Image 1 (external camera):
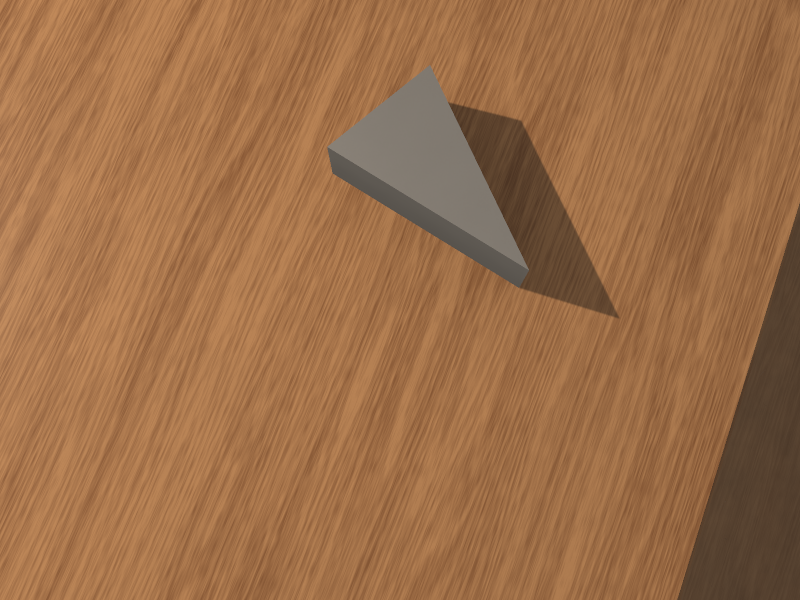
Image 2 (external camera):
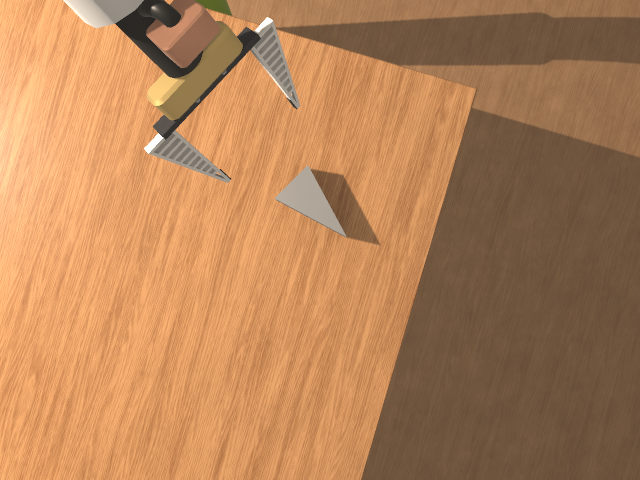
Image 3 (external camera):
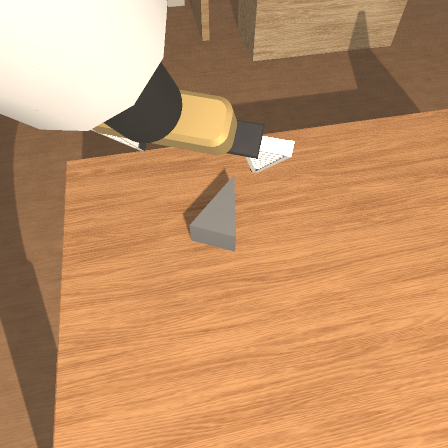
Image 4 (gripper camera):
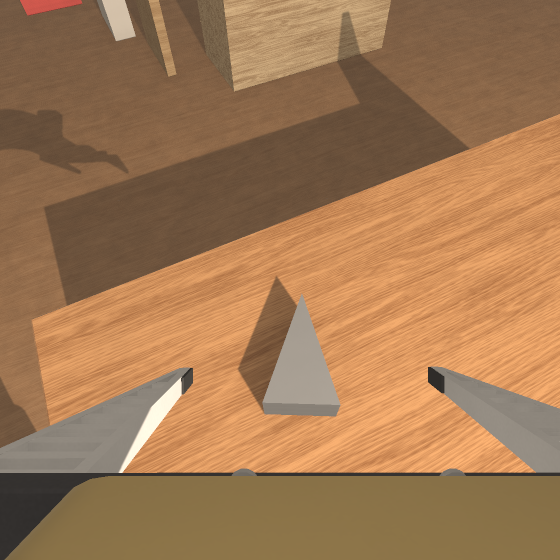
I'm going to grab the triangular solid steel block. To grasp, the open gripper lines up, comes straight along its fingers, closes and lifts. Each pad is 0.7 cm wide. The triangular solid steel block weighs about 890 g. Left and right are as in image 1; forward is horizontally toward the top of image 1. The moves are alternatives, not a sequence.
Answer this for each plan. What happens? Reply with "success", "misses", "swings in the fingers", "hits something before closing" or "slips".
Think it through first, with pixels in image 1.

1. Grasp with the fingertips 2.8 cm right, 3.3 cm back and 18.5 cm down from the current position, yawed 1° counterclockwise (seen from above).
Open fingertips: (322, 211) and (468, 79)
Their height above the table: 0.8 cm
Way in: clear.
The fingers overlap it by 2.7 cm from their tips.
Width at the pads: 6.1 cm
Once gripped, the pads press on it about 5° from head-on.
Weight: about 890 g
Center of mass: (426, 172)
That's more twist than the pads can resist.
Answer: swings in the fingers

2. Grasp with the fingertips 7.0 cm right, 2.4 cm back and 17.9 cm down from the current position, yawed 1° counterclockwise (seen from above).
Open fingertips: (408, 189) and (553, 56)
Their height above the table: 1.5 cm
Way in: a finger hits the triangular solid steel block at (379, 149).
Answer: hits something before closing

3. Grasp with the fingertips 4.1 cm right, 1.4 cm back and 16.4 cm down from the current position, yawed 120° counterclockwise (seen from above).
Open fingertips: (324, 59) and (524, 118)
Their height above the table: 2.9 cm
Way in: clear.
The fingers overlap it by 1.0 cm from their tips.
They meet a corner or a slope.
That's too steep for friction to hold.
Answer: slips

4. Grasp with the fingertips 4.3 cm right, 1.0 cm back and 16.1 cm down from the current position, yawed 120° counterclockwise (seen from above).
Open fingertips: (328, 49) and (529, 108)
Their height above the table: 3.2 cm
Way in: clear.
The fingers overlap it by 0.7 cm from their tips.
They meet a corner or a slope.
That's too steep for friction to hold.
Answer: slips

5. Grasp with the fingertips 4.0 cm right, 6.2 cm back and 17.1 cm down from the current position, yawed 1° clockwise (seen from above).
Open fingertips: (341, 260) and (498, 125)
Their height above the table: 2.2 cm
Way in: clear.
The fingers overlap it by 1.9 cm from their tips.
Width at the pads: 4.3 cm
Once gripped, the pads press on it about 15° from head-on.
Weight: about 890 g
Center of mass: (426, 172)
The pads can hold that.
Answer: success
